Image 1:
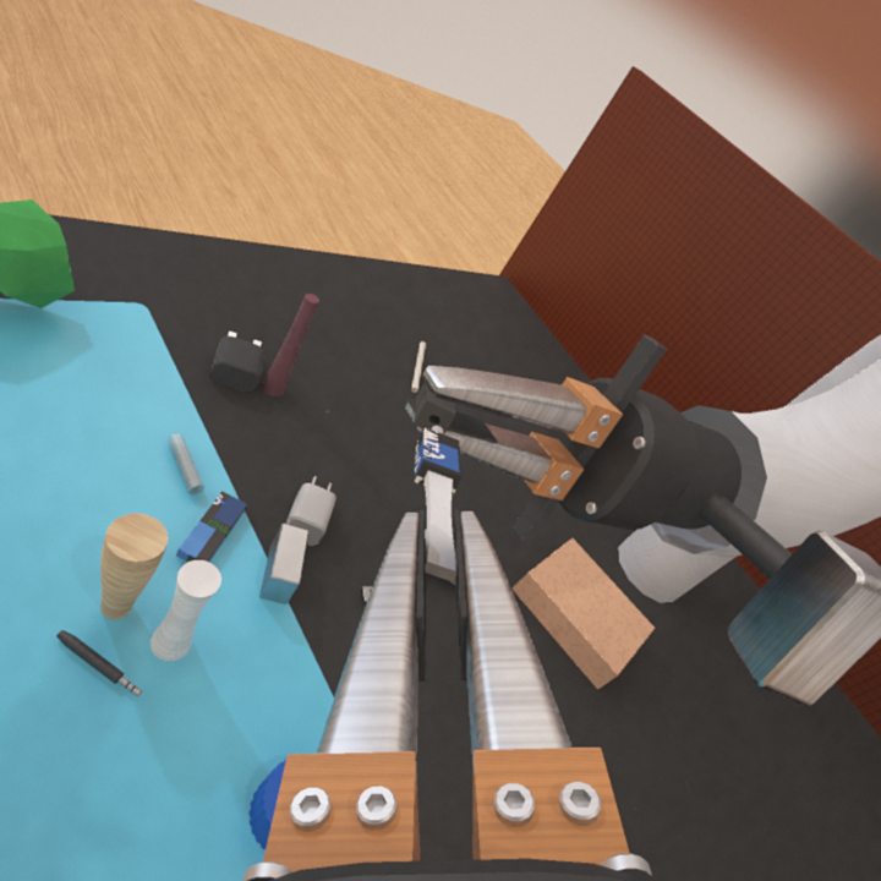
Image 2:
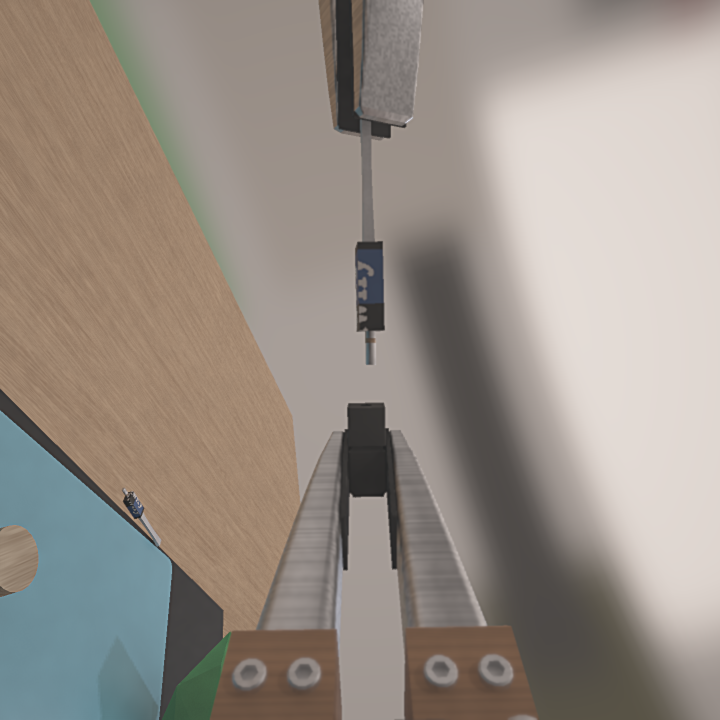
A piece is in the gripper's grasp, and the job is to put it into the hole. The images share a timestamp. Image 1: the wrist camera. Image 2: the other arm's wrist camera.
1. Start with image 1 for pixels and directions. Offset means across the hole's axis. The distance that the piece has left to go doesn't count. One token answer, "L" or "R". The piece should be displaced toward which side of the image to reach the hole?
L
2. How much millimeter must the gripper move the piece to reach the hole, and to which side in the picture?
1 mm to the left
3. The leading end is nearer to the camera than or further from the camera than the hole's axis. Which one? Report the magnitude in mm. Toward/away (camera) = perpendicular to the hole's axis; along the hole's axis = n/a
Nearer, 1 mm
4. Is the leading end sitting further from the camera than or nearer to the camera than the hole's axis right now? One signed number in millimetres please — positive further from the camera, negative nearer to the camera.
-1
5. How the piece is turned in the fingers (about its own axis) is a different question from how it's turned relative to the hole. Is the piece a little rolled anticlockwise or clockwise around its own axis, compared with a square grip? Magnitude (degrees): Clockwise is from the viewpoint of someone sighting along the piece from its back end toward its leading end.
Clockwise, 24°
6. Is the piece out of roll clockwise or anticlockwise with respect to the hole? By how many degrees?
Anticlockwise, 4°
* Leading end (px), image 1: (437, 429)
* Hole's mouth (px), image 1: (434, 419)
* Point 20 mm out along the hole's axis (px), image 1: (434, 446)
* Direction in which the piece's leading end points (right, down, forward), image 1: [-0.01, -0.44, 0.90]
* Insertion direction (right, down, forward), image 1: [-0.01, -0.44, 0.90]
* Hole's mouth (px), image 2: (366, 405)
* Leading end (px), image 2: (370, 364)
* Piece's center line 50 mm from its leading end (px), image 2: (366, 177)
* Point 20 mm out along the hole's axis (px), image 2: (364, 331)
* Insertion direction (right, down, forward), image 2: [0.02, 1.00, 0.04]
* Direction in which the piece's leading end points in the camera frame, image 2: [0.02, 1.00, 0.04]
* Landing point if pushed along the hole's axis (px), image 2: (371, 405)
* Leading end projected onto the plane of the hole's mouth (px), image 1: (437, 416)
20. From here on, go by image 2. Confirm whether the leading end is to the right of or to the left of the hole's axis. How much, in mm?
Right, 2 mm
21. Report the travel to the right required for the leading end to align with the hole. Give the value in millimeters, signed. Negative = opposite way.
-2
